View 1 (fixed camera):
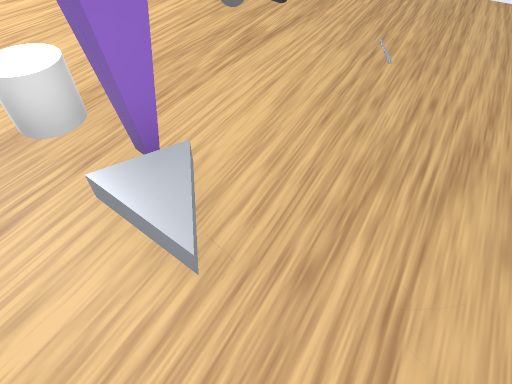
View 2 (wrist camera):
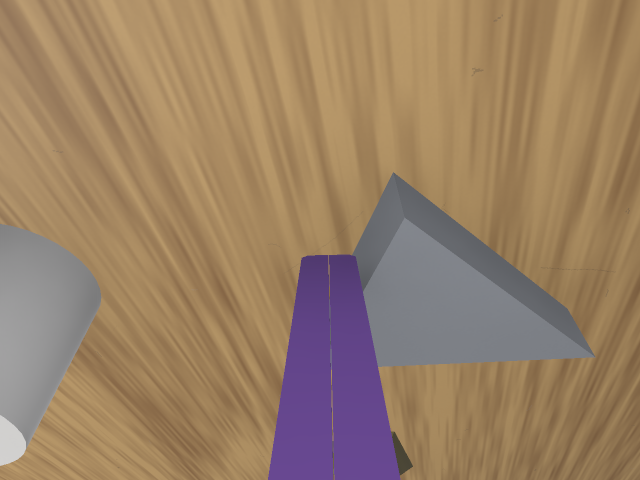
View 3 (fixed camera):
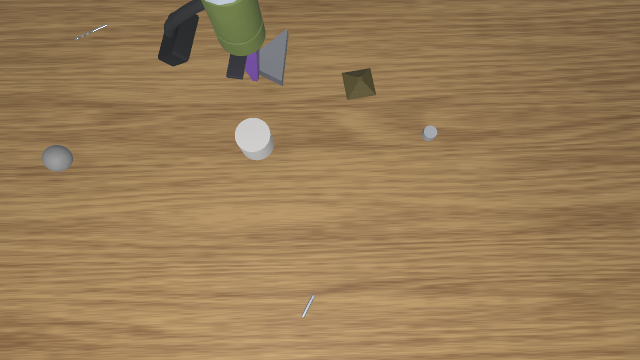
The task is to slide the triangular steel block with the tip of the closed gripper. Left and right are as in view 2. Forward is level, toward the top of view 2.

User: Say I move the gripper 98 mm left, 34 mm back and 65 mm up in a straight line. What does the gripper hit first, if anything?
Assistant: Nothing
